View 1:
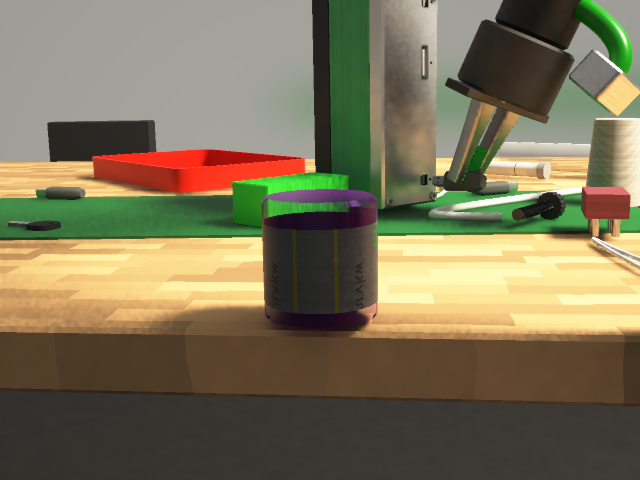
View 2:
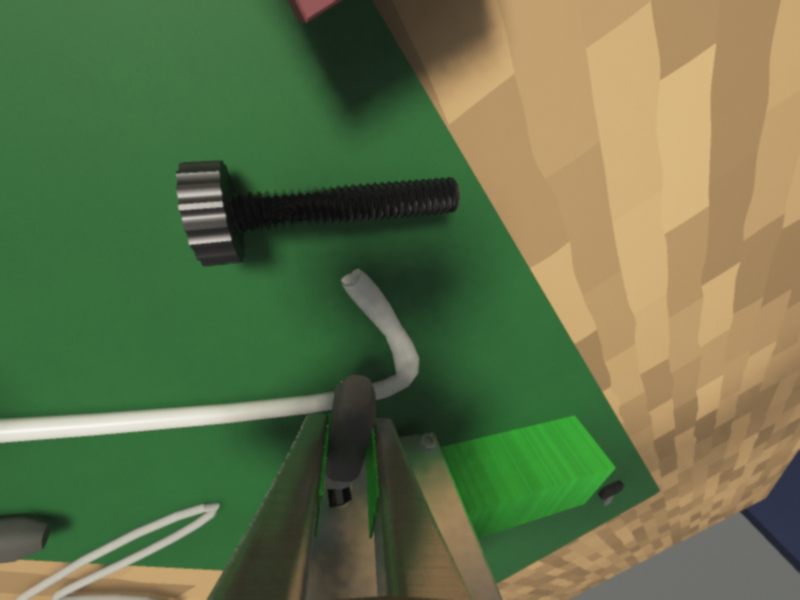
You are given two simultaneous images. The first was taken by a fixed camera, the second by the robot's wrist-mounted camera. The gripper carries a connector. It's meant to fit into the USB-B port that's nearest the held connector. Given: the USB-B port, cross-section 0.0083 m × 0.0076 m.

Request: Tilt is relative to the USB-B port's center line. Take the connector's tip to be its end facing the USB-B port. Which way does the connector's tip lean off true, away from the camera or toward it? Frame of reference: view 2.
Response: Away
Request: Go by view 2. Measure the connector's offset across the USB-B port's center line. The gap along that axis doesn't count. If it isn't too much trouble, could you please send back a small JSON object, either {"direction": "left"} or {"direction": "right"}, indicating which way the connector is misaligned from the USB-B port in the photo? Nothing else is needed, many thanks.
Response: {"direction": "left"}
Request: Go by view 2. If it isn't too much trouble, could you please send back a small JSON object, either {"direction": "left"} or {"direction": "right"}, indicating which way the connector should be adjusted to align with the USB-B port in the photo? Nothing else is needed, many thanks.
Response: {"direction": "right"}
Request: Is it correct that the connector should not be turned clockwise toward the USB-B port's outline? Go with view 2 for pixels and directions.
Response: Yes
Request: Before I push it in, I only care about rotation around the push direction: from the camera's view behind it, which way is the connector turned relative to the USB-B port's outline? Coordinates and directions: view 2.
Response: Clockwise
